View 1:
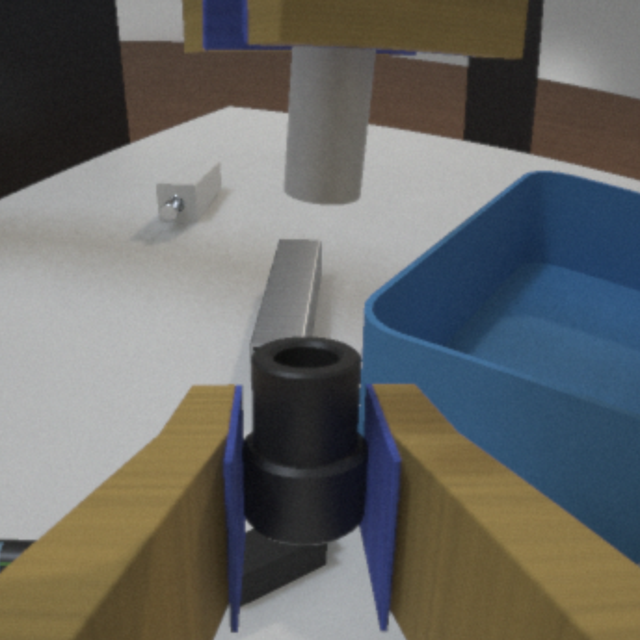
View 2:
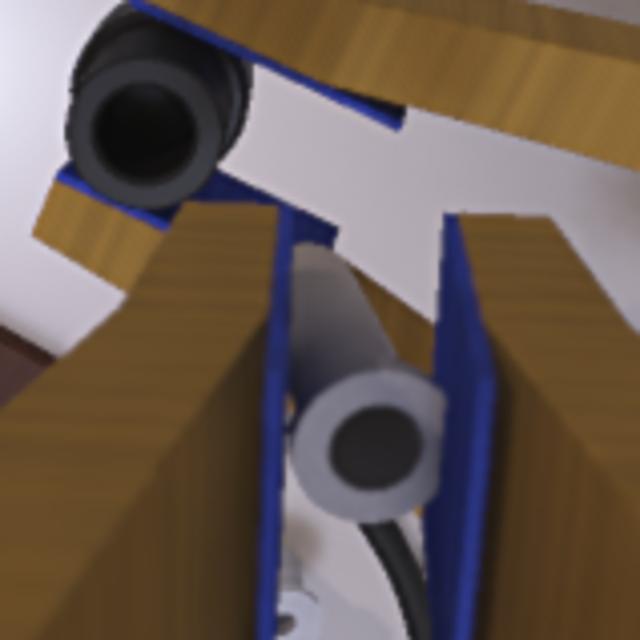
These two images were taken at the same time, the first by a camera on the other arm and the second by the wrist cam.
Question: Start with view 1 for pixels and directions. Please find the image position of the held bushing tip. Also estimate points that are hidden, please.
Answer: (322, 192)
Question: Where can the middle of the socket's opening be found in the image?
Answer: (306, 354)
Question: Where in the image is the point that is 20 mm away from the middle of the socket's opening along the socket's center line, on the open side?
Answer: (307, 197)
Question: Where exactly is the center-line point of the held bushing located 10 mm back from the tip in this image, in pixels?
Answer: (330, 93)
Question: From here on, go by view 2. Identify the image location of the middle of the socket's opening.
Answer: (144, 134)
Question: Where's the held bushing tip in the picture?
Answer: (304, 292)
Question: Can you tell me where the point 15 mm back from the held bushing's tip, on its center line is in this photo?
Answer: (343, 376)
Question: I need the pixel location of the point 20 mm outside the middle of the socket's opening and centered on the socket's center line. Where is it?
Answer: (116, 206)
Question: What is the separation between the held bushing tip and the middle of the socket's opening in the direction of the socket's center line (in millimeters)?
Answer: 23
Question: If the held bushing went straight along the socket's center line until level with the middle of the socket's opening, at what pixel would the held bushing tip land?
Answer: (308, 196)
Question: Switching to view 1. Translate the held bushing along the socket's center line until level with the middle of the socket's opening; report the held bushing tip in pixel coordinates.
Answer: (319, 404)
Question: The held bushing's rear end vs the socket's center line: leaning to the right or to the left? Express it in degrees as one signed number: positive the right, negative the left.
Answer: 4.2
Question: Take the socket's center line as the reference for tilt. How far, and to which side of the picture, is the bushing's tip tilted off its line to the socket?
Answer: 4.2° to the left
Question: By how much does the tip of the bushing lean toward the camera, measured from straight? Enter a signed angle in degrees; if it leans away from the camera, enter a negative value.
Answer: -9.6°
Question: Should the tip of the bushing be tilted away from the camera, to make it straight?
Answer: No
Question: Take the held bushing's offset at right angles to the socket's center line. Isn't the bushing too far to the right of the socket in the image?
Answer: Yes
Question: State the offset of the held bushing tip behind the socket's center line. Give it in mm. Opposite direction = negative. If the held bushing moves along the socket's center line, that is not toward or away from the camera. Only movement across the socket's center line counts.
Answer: -15
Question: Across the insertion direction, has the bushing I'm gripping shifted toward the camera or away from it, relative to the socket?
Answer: It has shifted toward the camera.
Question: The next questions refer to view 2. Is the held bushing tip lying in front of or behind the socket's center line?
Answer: Behind
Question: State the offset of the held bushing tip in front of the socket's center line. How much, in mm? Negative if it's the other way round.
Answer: -3
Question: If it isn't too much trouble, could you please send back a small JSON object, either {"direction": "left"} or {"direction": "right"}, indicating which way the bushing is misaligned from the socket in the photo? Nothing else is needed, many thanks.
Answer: {"direction": "right"}
